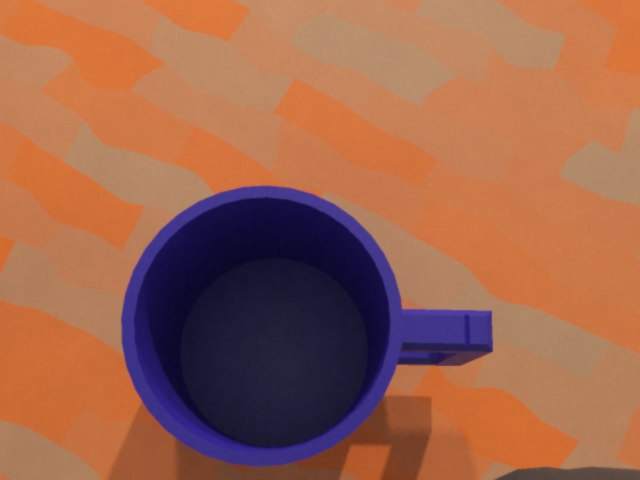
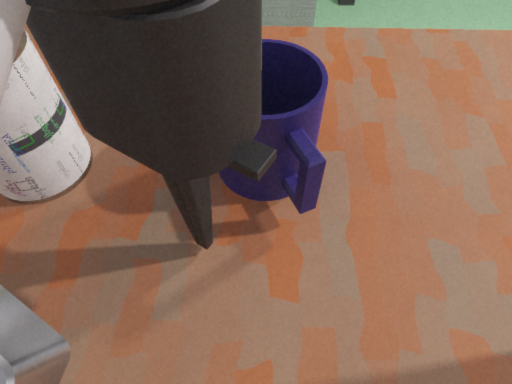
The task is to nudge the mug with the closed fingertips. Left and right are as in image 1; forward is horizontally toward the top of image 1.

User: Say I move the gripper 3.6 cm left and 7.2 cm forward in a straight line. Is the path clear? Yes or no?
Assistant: No
